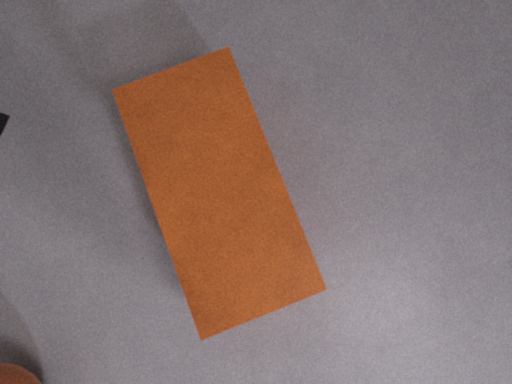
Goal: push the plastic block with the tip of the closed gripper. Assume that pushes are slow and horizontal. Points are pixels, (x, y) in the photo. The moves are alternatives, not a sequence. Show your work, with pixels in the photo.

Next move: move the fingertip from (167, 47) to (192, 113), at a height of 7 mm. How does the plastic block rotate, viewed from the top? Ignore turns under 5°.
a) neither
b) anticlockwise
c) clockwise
Center of mass: (221, 191)
Looking along the push, its line passes 1 mm right of the center of mass.
That leaves almost no lever to turn it.
Answer: a

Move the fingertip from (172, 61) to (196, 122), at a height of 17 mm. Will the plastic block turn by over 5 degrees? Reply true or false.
Center of mass: (221, 191)
The line of the push goes through the center of mass.
That leaves almost no lever to turn it.
Answer: false

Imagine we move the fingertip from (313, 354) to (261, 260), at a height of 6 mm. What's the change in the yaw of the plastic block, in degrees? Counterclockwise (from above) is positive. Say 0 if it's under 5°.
Center of mass: (221, 191)
Looking along the push, its line passes 1 mm right of the center of mass.
That leaves almost no lever to turn it.
Answer: 0
